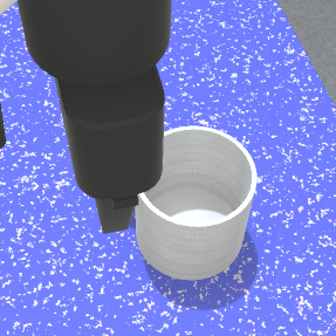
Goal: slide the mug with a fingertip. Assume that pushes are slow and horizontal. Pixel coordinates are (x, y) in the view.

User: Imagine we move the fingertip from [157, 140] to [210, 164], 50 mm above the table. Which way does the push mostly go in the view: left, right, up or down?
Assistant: right

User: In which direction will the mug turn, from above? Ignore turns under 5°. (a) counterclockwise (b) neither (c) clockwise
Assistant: c
